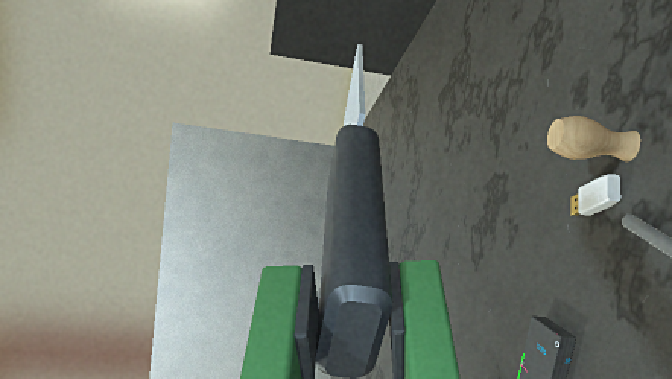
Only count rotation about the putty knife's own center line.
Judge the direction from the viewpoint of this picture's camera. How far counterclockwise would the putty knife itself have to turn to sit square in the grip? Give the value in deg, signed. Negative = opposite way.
14
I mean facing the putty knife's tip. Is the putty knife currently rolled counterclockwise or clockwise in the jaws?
counterclockwise
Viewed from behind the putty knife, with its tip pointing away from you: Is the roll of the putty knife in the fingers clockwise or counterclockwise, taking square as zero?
clockwise
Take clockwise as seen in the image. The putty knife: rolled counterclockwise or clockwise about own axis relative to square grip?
clockwise
